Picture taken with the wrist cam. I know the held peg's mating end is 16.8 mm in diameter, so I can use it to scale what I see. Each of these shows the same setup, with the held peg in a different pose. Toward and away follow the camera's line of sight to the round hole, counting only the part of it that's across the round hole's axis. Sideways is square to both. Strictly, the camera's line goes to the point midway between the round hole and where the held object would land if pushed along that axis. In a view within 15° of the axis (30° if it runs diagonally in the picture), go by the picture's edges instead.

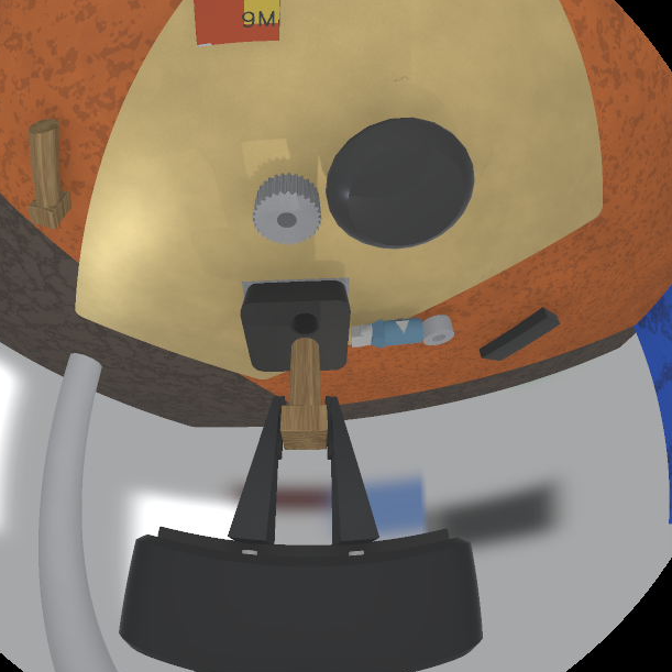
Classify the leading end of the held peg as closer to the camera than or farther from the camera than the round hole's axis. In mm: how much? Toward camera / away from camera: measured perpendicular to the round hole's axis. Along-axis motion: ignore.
0.0 mm
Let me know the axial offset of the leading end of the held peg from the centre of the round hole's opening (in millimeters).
22.4

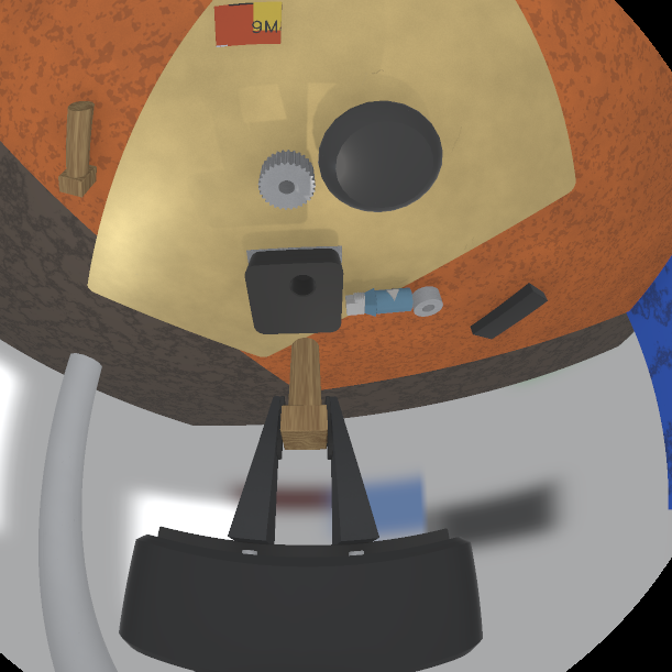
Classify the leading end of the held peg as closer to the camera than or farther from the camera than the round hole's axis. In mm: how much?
9.9 mm farther
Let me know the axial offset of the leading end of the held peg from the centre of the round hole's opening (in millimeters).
56.1

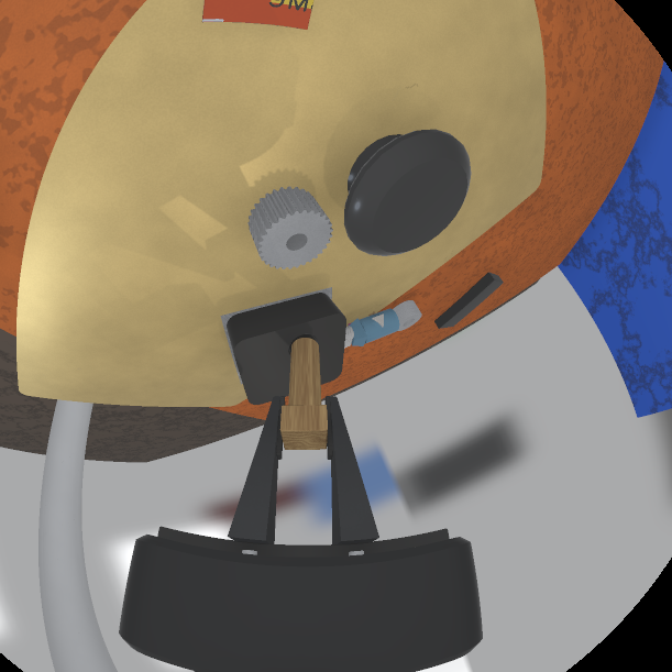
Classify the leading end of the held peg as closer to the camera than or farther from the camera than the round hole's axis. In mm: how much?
3.0 mm closer
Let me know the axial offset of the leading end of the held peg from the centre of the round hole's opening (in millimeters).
4.5

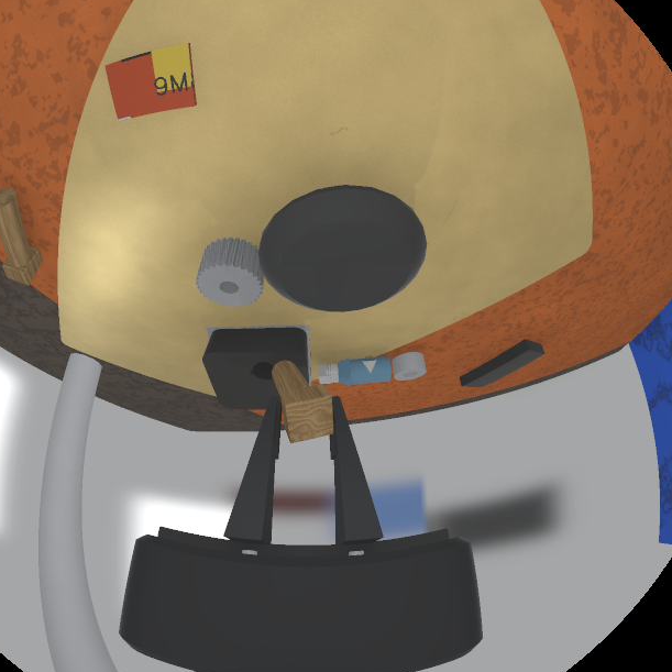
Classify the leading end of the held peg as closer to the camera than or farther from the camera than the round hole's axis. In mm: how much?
11.7 mm closer
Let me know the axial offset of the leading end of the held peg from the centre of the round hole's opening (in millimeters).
8.9

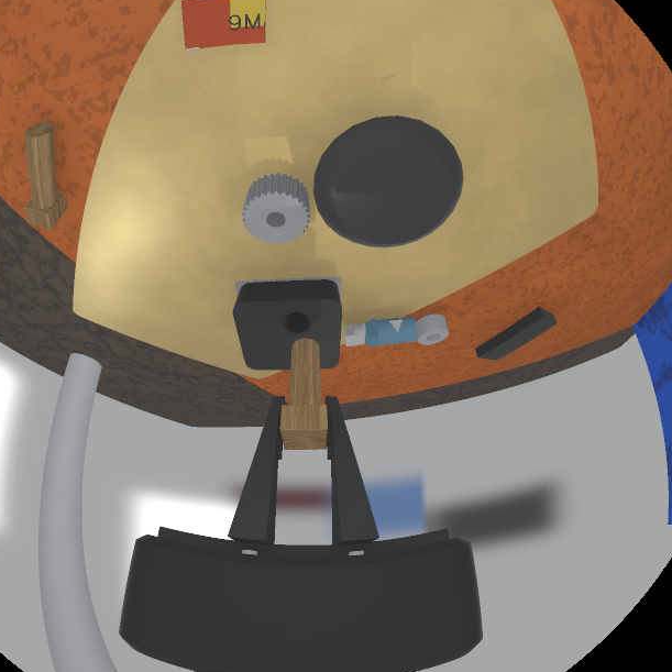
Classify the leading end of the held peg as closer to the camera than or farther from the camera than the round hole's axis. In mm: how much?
0.4 mm farther
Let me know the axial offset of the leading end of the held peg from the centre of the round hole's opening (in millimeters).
23.7

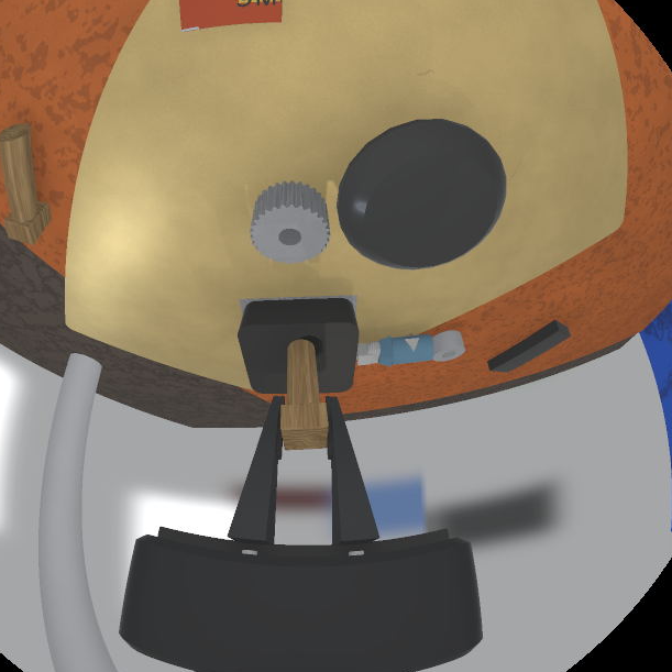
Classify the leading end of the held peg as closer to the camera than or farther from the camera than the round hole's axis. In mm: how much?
1.3 mm farther
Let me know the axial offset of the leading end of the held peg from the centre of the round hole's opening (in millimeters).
0.7

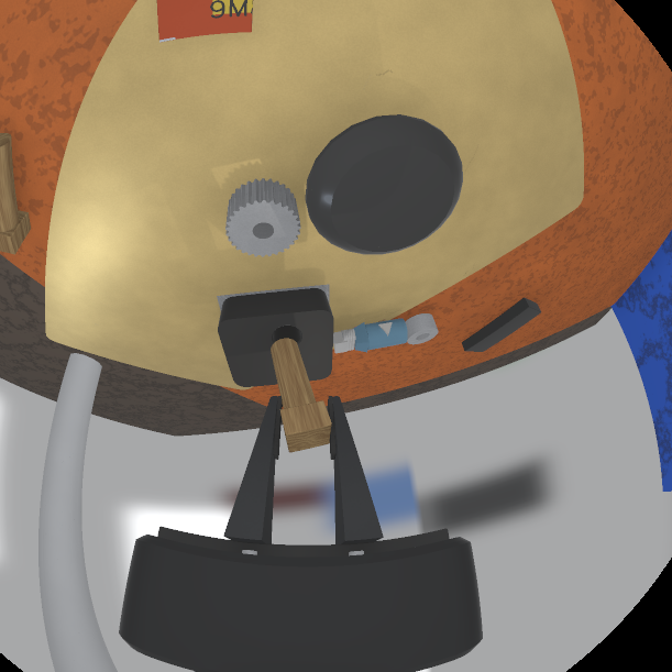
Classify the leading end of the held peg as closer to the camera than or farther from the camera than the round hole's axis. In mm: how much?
0.7 mm closer
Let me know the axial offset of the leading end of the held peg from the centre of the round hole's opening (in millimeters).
10.8
